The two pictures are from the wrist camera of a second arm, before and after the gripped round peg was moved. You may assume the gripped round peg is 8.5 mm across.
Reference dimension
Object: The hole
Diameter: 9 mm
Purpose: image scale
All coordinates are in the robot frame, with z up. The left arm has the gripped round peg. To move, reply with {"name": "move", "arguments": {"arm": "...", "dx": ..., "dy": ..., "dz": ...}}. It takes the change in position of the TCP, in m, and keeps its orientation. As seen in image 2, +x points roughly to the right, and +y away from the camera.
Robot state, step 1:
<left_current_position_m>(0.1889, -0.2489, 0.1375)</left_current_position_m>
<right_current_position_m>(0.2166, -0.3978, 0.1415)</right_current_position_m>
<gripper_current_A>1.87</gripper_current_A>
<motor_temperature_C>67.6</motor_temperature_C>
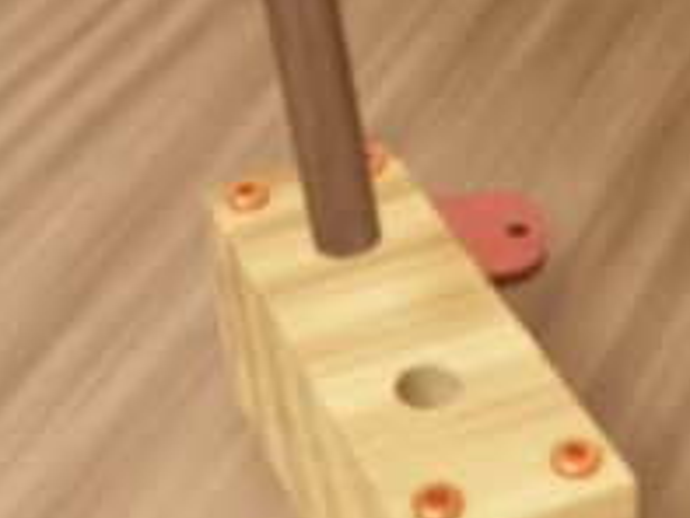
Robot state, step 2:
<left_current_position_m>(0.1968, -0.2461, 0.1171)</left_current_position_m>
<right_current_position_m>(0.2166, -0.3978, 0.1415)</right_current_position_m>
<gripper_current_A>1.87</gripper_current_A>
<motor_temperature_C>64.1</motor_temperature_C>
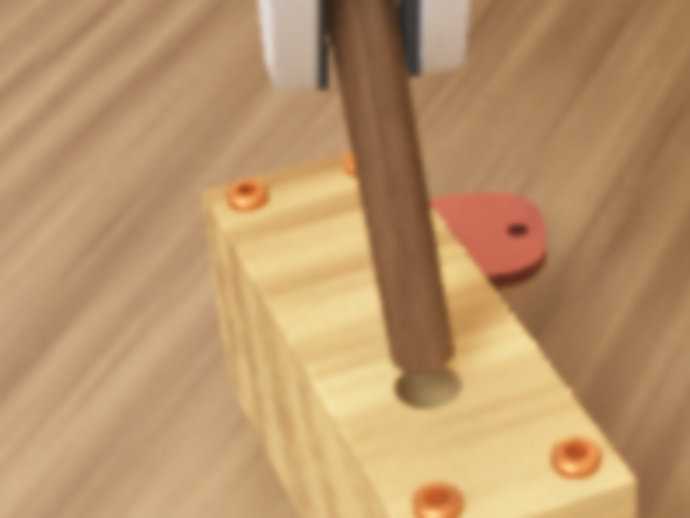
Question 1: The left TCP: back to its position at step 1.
{"name": "move", "arguments": {"arm": "left", "dx": -0.0079, "dy": -0.0028, "dz": 0.0204}}
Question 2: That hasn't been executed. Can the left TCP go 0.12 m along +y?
{"name": "move", "arguments": {"arm": "left", "dx": 0.0000, "dy": 0.1200, "dz": 0.0000}}
